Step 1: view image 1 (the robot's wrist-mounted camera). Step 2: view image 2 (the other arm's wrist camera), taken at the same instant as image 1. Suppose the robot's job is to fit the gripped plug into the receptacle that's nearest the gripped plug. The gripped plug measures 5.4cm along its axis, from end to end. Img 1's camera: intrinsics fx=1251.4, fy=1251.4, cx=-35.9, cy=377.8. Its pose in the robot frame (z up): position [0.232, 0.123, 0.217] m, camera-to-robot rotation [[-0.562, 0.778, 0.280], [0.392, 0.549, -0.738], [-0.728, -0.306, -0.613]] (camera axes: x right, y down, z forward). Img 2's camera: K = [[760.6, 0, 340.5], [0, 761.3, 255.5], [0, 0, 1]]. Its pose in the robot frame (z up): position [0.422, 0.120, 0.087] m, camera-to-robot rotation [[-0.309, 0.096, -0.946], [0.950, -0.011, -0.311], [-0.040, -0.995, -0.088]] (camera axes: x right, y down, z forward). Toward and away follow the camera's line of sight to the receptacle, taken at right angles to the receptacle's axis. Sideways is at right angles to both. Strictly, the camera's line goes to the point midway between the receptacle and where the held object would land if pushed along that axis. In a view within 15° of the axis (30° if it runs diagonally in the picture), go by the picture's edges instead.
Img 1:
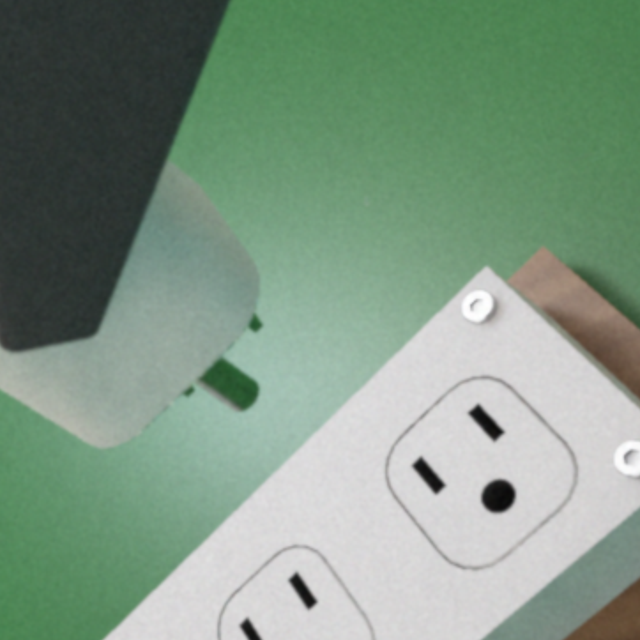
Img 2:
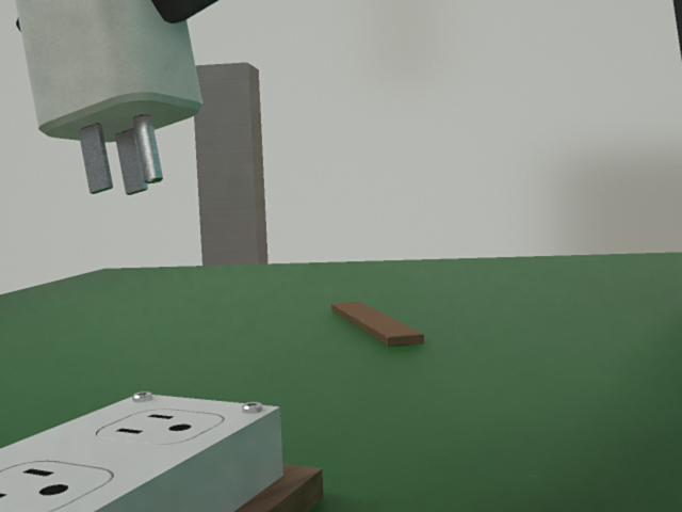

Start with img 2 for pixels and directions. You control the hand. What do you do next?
Tilt the gripped plug's tail end 6.7° right and 9.3° towards the camera, pivoting on its tip. Shift the gripped plug 0.0027 m right and 0.0032 m away from the camera. Then guide it straight in.
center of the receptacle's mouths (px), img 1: (475, 470)
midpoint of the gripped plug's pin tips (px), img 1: (231, 371)
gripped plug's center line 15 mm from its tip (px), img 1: (156, 317)
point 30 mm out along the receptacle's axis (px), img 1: (378, 417)
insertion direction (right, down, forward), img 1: [0.73, 0.31, 0.61]
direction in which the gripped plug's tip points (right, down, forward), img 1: [0.75, 0.46, 0.48]
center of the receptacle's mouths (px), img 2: (161, 425)
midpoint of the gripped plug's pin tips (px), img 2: (135, 187)
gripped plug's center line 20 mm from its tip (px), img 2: (120, 108)
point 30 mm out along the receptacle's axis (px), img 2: (154, 310)
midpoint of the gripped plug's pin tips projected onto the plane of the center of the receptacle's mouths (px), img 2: (151, 430)
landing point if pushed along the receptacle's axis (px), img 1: (456, 487)
